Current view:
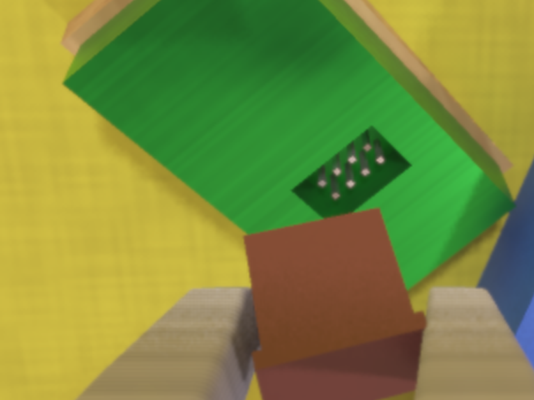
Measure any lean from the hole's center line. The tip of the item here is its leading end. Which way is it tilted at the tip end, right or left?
left
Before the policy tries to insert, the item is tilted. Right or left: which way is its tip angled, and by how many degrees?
Left, 6 degrees
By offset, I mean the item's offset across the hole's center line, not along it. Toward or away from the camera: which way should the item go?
Away from the camera
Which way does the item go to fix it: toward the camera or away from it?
Away from the camera, 6.6 mm.
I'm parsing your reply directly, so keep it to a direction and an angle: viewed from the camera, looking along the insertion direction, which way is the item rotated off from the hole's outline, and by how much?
clockwise 35°
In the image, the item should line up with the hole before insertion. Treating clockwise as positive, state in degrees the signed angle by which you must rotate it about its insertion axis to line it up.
-35°
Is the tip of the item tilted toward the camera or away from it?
toward
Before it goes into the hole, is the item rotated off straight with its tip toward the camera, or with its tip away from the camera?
It's rotated with its tip toward the camera.
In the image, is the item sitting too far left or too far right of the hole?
Left
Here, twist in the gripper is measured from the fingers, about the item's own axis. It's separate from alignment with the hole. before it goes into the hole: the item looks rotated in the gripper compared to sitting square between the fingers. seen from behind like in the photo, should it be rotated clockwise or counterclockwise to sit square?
counterclockwise
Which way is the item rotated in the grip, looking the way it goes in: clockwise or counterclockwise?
clockwise
